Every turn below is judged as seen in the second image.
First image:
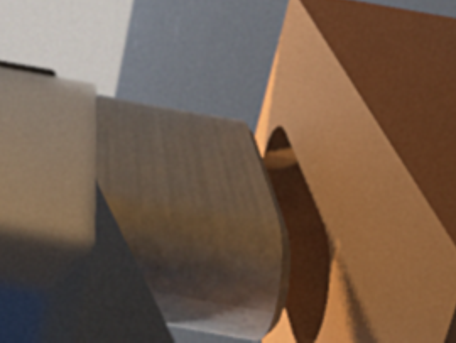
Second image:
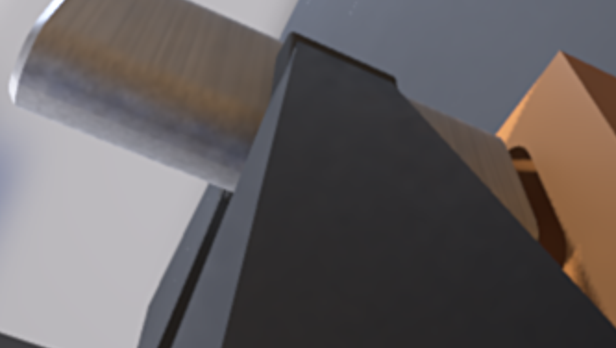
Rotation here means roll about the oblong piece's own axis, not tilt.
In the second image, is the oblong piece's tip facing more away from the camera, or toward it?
away
